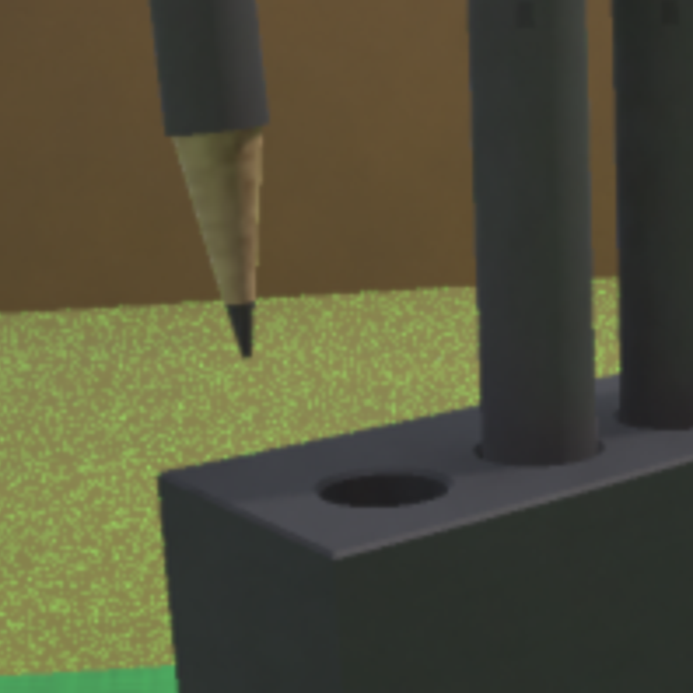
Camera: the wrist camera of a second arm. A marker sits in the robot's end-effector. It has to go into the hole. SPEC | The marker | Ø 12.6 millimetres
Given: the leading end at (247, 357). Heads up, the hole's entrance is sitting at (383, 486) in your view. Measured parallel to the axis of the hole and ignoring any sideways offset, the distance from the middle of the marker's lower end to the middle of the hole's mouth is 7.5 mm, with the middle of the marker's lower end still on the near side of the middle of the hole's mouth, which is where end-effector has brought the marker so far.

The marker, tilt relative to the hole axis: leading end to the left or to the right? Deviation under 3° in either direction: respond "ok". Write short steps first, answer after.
Leading end at (247, 357)
30 mm back along its center line: (214, 109)
If it were straight, that would be at (234, 107)
The difference has a component of 19.3 px to the left
At about 8.44 px/mm, that's 19.3 / 8.44 = 2.3 mm
Its tail end leans asin(2.3 / 30) = 4° that way, so its leading end points to the right
=> Right

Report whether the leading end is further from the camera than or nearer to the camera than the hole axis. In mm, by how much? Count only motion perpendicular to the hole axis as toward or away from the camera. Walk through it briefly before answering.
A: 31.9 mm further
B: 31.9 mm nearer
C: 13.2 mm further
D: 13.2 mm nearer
Leading end at (247, 357), hole at (383, 486)
Gap along the axis ≈ 7.5 mm
Pushed straight in, it lands at (251, 418)
Its miss has a component of 75.0 px further from the camera
Scale that way ≈ 2.35 px/mm
Offset = 75.0 / 2.35 = 31.9 mm
=> A

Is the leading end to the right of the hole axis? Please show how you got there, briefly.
Leading end at (247, 357), hole at (383, 486)
Gap along the axis ≈ 7.5 mm
Pushed straight in, it lands at (251, 418)
Its miss has a component of 127.3 px to the left
Scale that way ≈ 8.95 px/mm
Offset = 127.3 / 8.95 = 14.2 mm
=> No

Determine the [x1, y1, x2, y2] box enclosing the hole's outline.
[319, 468, 448, 505]

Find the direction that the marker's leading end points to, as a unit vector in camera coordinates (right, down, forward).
[0.10, 0.98, 0.15]
